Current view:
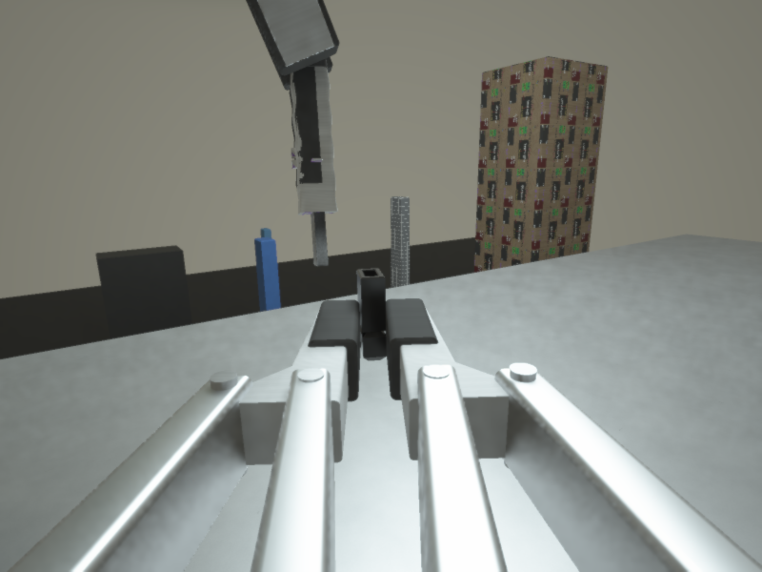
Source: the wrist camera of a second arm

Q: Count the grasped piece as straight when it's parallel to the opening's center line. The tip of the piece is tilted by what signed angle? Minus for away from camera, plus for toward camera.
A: +7°

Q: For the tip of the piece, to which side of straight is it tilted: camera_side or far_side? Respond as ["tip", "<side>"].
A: ["tip", "camera_side"]

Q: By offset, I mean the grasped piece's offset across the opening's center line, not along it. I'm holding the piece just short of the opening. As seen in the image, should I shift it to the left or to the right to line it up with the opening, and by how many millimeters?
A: To the right, 13.3 mm

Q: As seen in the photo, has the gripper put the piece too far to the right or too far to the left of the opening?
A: It has put it too far to the left.

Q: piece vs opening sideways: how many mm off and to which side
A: 13.3 mm, left
